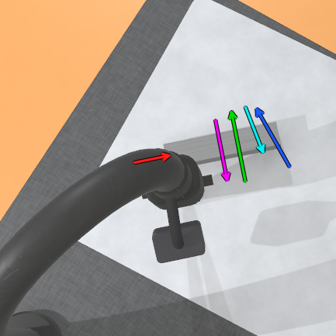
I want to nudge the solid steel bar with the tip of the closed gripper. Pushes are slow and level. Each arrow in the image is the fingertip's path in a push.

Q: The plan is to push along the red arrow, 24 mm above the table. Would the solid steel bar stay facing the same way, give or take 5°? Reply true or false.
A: true
